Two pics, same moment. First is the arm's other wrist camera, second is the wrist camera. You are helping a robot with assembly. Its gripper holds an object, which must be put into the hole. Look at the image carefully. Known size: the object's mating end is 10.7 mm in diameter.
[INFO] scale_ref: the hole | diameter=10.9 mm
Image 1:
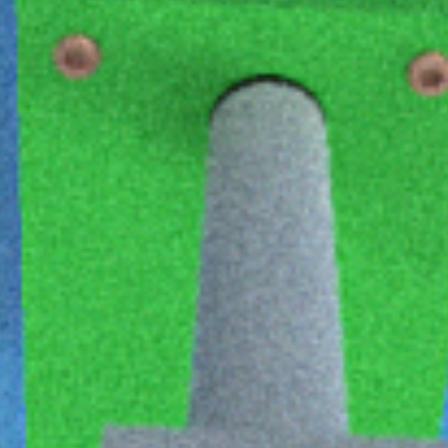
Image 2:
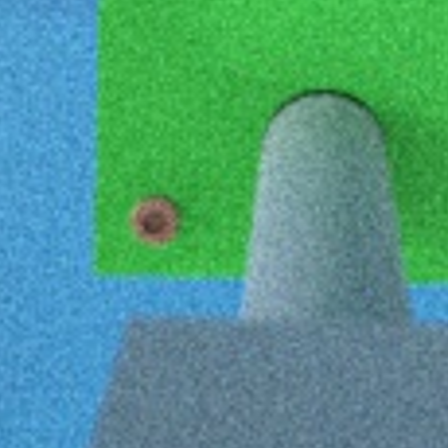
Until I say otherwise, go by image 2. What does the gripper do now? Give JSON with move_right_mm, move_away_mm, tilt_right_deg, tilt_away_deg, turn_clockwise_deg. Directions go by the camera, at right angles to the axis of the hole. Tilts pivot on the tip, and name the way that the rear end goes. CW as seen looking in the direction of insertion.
{"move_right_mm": 0.0, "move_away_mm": 0.1, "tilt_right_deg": 0, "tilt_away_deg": 0, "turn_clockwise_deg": 0}
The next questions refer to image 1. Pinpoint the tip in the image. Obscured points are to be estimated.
(267, 134)
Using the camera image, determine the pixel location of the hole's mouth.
(267, 126)
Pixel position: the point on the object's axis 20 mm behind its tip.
(267, 265)
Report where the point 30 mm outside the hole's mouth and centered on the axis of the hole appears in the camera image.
(266, 335)
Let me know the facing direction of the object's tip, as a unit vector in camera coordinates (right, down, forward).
[0.00, -0.41, 0.91]
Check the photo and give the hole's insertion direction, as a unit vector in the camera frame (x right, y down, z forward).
[0.00, -0.41, 0.91]
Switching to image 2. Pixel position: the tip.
(323, 154)
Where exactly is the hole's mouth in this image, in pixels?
(324, 149)
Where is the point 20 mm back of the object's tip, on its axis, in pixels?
(325, 252)
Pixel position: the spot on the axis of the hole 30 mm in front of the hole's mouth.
(327, 311)
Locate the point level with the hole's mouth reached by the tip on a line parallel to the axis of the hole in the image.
(323, 148)
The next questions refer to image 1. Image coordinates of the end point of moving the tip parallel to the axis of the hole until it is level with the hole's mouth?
(267, 126)
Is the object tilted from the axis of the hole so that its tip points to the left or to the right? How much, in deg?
0°
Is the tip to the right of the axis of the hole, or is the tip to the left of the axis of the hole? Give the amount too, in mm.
0.0 mm
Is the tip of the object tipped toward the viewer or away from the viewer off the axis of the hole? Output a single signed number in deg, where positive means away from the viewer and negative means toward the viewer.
0
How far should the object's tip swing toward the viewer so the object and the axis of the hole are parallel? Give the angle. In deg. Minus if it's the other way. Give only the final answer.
0
